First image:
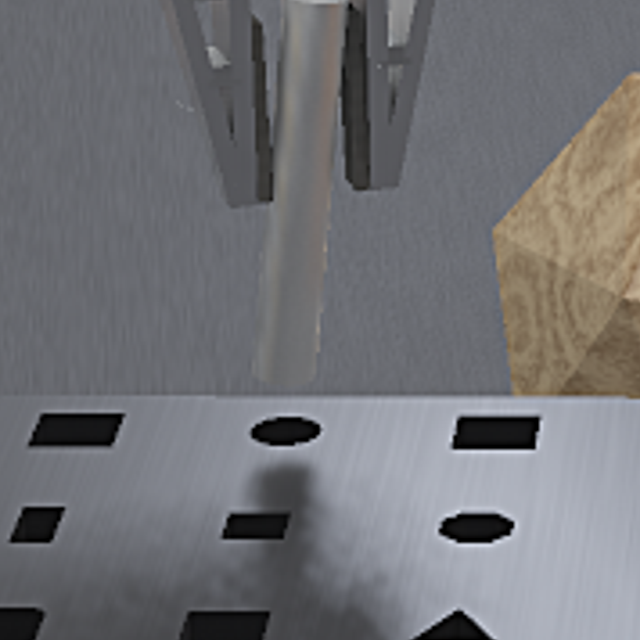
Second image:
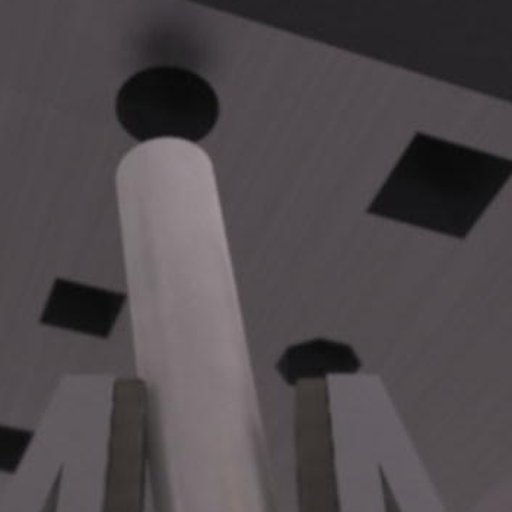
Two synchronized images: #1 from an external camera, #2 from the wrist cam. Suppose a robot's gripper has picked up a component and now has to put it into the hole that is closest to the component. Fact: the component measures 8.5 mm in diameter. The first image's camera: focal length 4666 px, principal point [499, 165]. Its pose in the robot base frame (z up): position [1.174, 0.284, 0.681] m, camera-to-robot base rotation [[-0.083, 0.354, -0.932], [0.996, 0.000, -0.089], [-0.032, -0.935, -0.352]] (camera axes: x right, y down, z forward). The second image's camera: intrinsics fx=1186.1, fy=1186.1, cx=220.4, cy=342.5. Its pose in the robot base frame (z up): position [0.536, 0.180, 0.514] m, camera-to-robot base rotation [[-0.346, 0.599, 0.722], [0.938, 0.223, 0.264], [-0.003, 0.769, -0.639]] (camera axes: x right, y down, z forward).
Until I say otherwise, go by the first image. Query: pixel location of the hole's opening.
[285, 431]
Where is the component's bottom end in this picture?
[283, 374]
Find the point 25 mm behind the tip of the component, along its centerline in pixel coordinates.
[298, 197]
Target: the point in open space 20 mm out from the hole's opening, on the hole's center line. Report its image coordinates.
[278, 293]
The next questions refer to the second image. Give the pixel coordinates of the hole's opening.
[167, 108]
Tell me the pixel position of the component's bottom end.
[164, 175]
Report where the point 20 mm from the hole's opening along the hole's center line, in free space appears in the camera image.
[159, 265]
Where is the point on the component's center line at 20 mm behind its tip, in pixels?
[190, 347]
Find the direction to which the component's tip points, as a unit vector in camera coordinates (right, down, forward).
[-0.13, -0.75, 0.65]
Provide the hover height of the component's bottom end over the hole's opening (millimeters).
8.6 mm
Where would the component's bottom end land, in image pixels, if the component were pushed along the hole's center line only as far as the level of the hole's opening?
[167, 113]
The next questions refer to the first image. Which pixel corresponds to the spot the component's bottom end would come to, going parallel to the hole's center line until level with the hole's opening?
[286, 432]
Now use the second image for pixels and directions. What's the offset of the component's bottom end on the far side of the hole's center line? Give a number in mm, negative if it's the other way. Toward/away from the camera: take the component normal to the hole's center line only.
0.6
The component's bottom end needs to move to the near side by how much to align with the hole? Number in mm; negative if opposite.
0.6
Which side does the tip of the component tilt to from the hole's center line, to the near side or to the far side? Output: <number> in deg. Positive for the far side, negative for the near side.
1
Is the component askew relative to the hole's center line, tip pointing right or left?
Left
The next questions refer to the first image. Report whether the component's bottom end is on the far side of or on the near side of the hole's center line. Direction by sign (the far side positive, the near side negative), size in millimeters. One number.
-0.5
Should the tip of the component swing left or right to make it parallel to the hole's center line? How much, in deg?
Right, 7°
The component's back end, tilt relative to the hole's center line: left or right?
Right
